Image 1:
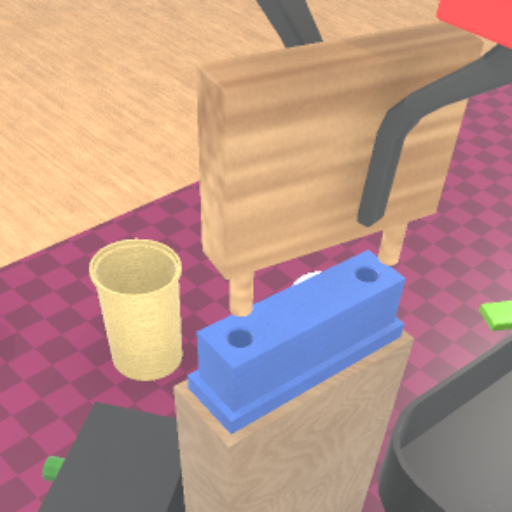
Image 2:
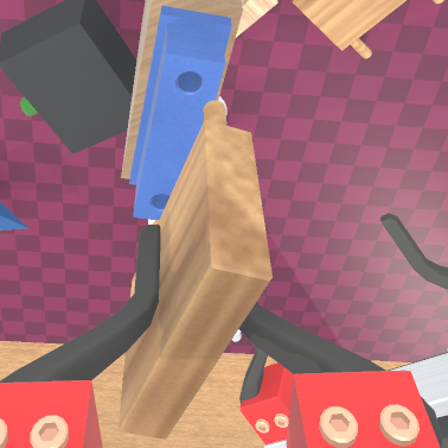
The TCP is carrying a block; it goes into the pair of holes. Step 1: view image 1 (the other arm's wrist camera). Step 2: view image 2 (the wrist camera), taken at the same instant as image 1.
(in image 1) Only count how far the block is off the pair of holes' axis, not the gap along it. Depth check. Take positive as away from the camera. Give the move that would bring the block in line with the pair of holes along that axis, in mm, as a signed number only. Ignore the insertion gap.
+2
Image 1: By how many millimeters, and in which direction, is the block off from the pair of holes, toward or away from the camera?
2 mm toward the camera
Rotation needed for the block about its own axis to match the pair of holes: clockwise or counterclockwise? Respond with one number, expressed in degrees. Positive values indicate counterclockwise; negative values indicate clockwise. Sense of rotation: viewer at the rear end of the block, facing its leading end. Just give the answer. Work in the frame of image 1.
8.1
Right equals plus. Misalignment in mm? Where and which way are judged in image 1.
2 mm
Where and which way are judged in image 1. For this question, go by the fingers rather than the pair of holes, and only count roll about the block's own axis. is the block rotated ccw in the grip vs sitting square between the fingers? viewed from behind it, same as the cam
no
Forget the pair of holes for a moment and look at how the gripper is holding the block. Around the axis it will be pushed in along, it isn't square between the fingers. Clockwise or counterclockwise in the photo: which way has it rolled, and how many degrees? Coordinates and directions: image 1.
clockwise, 20.2 degrees
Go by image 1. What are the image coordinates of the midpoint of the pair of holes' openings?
(307, 303)
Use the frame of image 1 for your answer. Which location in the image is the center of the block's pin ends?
(318, 284)
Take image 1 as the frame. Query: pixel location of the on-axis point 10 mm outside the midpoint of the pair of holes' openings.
(311, 269)
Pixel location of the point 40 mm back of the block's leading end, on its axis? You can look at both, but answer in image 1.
(342, 106)
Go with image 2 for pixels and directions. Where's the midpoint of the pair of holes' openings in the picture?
(174, 147)
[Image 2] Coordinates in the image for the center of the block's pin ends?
(185, 170)
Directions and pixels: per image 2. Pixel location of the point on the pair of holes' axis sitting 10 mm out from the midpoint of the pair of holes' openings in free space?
(174, 174)
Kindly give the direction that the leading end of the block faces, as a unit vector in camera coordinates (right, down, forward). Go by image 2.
[0.00, -0.56, 0.83]
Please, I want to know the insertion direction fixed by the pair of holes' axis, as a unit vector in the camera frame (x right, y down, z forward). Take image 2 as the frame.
[0.00, -0.56, 0.83]
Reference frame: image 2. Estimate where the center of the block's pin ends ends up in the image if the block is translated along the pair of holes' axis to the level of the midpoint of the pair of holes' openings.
(185, 149)
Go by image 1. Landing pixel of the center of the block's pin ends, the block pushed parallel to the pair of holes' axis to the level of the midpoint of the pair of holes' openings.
(314, 310)
